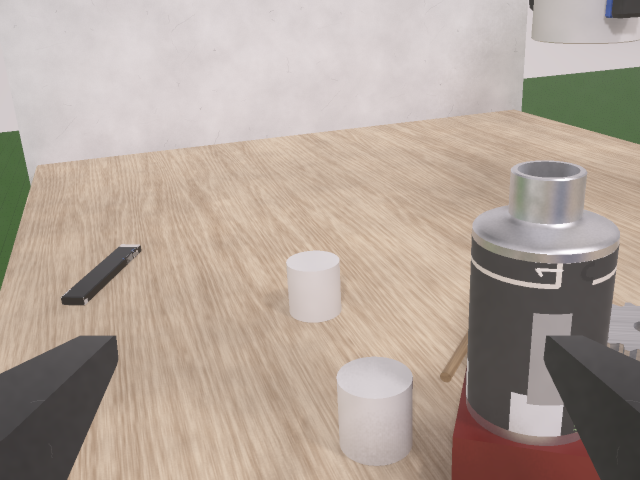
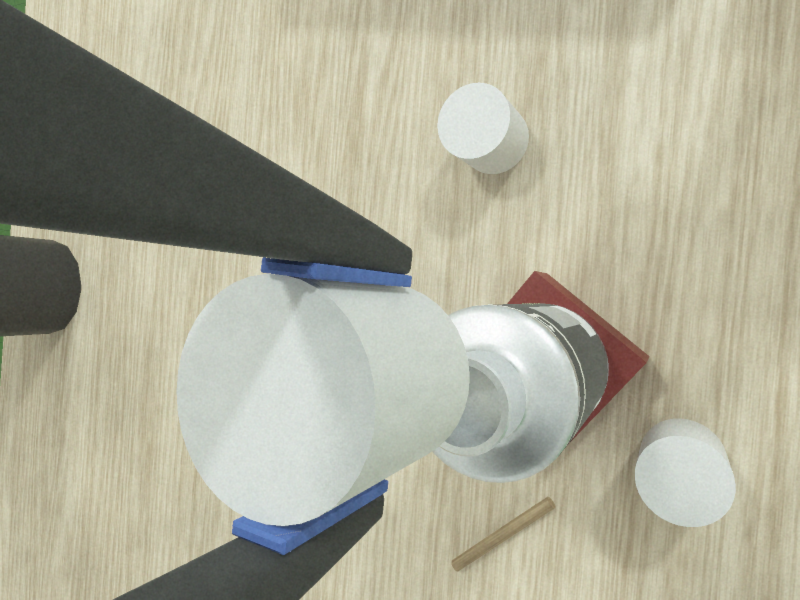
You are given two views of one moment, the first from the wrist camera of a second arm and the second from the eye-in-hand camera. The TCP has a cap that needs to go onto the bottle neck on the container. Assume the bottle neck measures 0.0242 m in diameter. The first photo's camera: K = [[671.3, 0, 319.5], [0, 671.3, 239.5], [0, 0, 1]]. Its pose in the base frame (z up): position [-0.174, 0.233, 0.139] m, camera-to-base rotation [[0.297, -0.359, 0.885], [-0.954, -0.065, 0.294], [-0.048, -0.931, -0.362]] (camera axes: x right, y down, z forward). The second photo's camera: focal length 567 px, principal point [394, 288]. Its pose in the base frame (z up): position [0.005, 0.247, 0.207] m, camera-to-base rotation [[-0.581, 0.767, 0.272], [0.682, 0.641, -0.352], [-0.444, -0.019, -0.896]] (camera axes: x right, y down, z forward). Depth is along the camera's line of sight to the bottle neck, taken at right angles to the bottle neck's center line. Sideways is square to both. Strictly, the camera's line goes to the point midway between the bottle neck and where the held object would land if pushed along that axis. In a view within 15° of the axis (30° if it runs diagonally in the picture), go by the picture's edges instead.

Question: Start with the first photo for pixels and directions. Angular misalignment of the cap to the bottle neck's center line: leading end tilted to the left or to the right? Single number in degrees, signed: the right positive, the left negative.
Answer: -0.8

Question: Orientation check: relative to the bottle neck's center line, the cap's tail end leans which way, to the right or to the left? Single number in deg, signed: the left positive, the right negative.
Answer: -0.8

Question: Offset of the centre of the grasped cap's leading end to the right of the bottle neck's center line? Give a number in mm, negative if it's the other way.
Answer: 8

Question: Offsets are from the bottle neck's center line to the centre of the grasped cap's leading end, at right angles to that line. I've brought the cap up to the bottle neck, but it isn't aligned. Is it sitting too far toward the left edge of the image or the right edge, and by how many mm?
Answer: The right edge, 8 mm

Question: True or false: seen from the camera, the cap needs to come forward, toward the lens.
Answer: False
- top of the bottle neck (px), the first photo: [548, 169]
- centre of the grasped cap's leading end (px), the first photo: [585, 38]
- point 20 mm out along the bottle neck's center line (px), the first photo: [553, 109]
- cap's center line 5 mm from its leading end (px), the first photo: [587, 20]
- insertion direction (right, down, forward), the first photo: [0.05, 0.93, 0.36]
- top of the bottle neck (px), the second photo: [461, 405]
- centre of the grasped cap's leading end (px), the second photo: [386, 372]
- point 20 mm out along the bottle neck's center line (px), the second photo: [428, 422]
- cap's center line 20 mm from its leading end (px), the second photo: [320, 386]
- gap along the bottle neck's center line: 43 mm
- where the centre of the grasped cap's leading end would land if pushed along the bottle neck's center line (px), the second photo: [467, 352]
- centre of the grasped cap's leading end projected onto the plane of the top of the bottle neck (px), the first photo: [572, 179]
